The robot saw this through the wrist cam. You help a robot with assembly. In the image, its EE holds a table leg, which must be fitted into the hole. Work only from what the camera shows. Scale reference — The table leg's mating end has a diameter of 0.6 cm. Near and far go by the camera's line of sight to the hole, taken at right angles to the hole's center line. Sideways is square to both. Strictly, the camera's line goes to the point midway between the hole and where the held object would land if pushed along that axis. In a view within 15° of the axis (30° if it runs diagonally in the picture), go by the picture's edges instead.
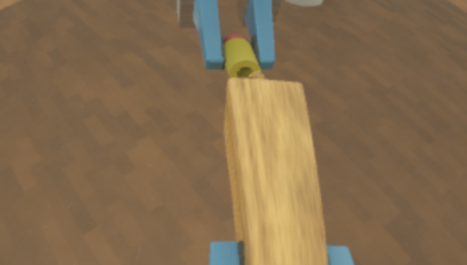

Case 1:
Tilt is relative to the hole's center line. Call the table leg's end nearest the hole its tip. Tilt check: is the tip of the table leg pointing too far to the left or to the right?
right

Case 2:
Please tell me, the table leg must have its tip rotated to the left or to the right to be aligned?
To the left.

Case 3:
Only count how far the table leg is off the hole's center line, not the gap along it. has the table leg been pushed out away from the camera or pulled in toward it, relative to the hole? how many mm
pulled in toward the camera, 4.6 mm

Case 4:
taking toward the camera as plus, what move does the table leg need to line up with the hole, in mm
-4.6 mm

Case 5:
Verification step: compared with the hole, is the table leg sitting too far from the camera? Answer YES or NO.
NO

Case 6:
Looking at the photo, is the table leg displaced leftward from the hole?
No
